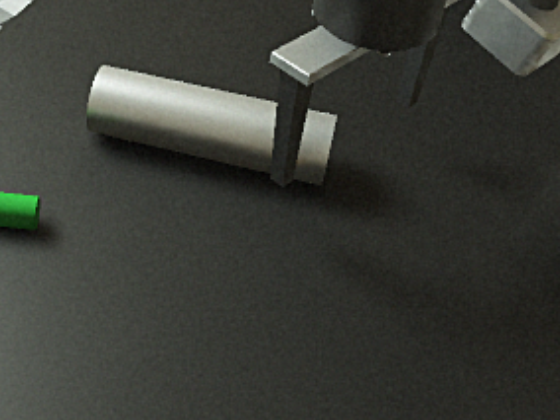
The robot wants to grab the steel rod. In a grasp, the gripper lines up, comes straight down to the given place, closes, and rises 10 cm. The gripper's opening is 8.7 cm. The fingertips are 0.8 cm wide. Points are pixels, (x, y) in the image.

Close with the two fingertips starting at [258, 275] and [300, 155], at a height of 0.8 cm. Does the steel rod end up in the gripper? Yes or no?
No
